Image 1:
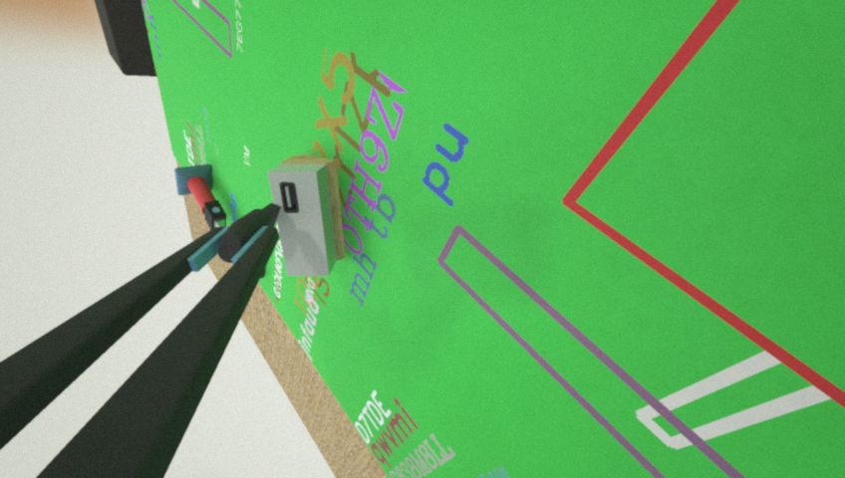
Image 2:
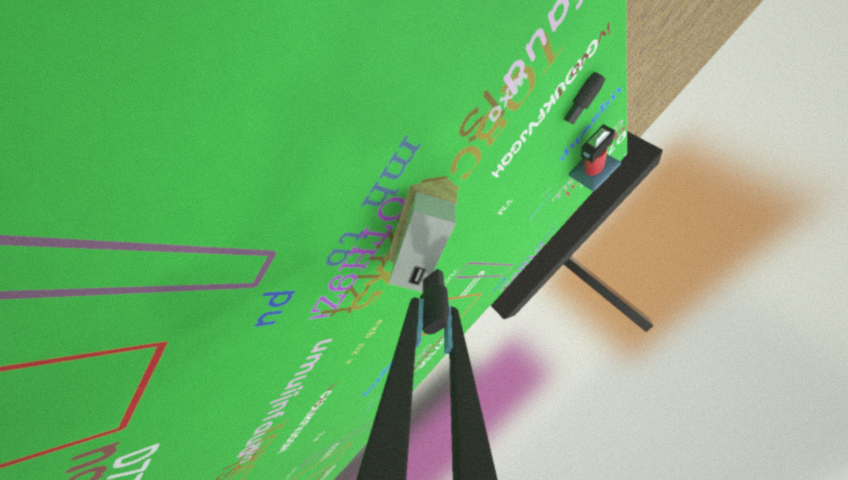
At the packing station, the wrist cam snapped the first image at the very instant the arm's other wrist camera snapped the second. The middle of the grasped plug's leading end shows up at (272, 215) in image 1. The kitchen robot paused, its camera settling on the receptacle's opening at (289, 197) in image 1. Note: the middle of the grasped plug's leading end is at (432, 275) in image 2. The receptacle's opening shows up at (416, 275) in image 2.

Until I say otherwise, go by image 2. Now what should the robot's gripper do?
Swing the grasped plug's tail end 4 degrees left, pivoting on its tip. Twist it 26 degrees counterclockwise, as seen from its tail end. Move the grasped plug 8.6 mm left and 5.3 mm away from the camera. Then slide it straight in.
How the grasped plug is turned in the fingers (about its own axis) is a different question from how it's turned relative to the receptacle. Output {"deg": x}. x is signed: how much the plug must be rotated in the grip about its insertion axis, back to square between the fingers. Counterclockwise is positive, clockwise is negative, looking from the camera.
{"deg": 26}
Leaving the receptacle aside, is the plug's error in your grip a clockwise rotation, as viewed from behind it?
Yes
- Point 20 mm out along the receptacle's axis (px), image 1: (271, 212)
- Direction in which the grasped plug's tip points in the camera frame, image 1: [0.04, -0.42, 0.91]
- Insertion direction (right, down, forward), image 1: [-0.03, -0.42, 0.91]
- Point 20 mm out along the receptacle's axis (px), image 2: (413, 304)
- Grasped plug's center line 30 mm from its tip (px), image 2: (434, 323)
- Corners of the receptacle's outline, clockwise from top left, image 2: (415, 267), (424, 269), (417, 284), (409, 282)
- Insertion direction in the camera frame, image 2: [0.06, -0.63, 0.77]
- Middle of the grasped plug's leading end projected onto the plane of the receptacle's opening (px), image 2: (433, 270)
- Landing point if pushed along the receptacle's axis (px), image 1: (276, 212)
